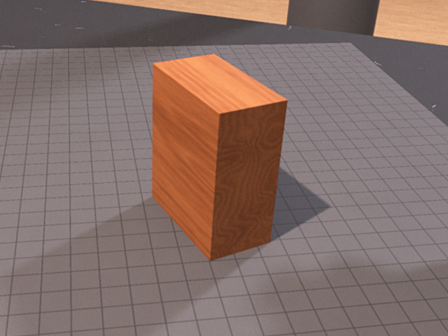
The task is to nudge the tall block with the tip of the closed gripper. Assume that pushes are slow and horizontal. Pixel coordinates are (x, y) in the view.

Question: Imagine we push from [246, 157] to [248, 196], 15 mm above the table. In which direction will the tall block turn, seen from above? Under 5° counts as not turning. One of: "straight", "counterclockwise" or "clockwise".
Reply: clockwise
